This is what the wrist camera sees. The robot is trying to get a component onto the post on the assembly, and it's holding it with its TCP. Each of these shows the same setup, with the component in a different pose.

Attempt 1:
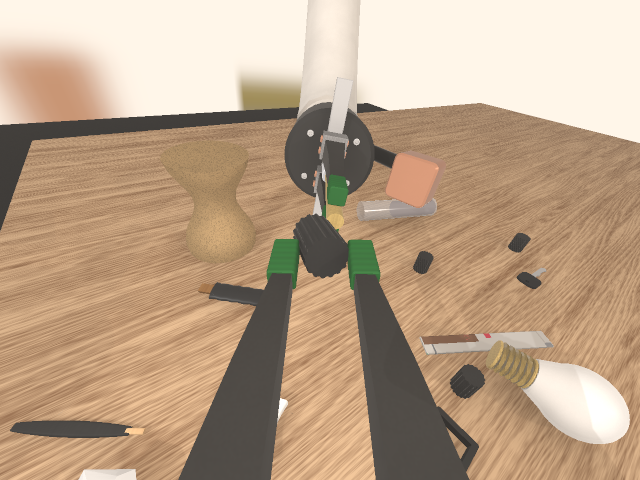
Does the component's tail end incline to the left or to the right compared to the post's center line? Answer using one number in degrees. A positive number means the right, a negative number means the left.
16

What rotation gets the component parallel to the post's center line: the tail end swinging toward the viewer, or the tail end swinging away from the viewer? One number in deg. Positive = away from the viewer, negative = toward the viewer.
6
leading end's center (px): (312, 232)
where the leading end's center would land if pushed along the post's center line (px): (313, 221)

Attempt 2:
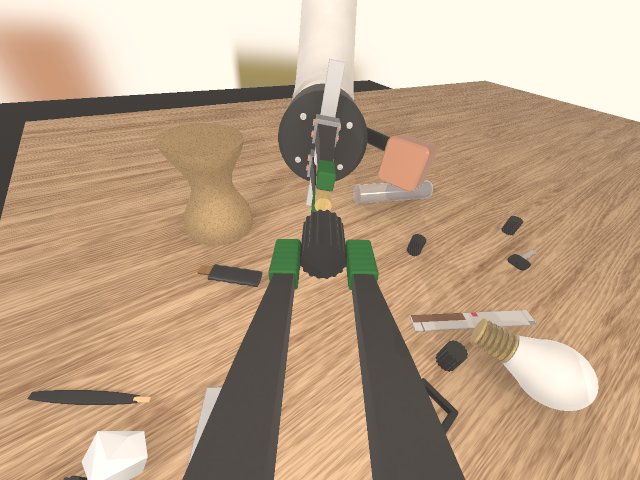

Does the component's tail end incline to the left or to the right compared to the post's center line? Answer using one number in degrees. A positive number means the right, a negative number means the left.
0

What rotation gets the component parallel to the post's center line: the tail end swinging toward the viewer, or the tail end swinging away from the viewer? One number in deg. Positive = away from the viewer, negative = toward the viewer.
0

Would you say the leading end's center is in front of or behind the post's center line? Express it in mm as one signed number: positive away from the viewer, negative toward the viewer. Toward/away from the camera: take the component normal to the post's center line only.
0.0
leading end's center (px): (323, 226)
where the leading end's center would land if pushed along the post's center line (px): (323, 205)
